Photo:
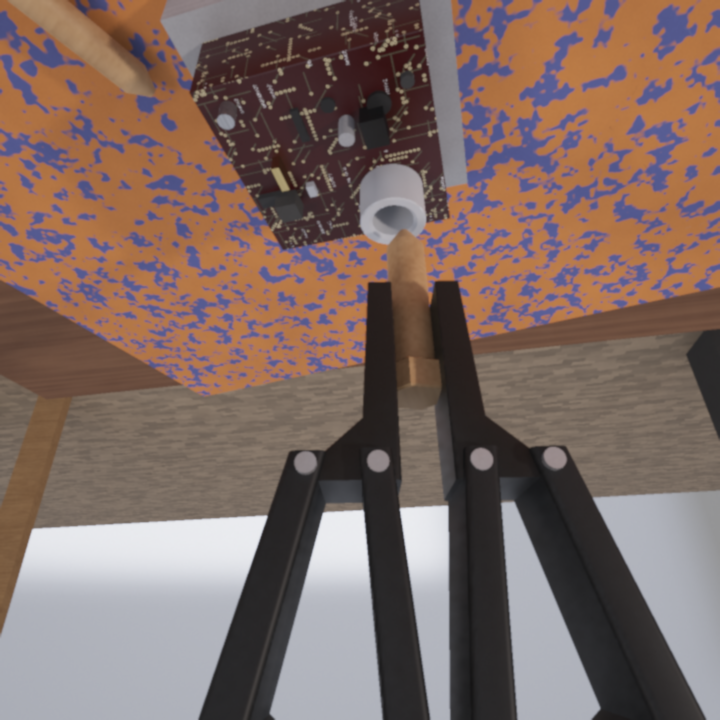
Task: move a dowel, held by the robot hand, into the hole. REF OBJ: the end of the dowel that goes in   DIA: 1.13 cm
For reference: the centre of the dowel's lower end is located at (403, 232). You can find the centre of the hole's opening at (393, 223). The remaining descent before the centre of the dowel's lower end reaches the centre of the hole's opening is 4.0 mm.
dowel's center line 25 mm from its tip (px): (408, 298)
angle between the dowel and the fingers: 0°
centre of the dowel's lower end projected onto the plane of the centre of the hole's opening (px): (403, 222)
